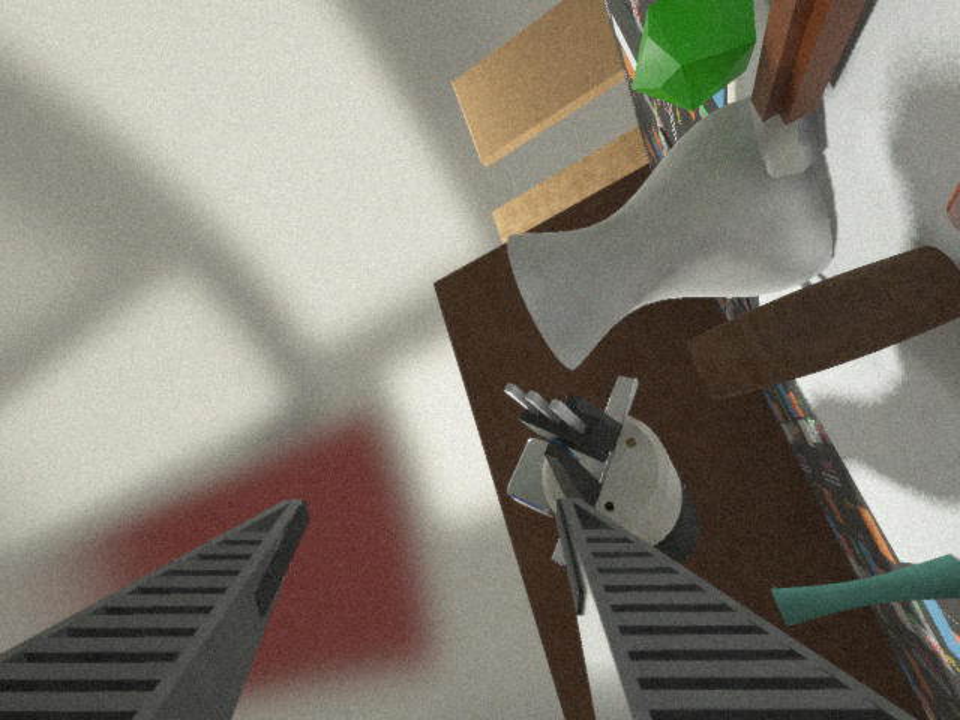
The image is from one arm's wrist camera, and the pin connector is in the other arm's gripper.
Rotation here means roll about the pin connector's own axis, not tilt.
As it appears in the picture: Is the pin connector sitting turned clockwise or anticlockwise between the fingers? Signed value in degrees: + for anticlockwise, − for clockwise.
-9

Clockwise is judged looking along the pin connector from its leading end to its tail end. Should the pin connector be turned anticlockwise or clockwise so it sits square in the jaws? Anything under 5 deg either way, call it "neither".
anticlockwise

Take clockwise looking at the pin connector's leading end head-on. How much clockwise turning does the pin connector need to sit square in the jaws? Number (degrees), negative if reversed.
-9

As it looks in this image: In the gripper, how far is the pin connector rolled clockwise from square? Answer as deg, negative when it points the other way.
9
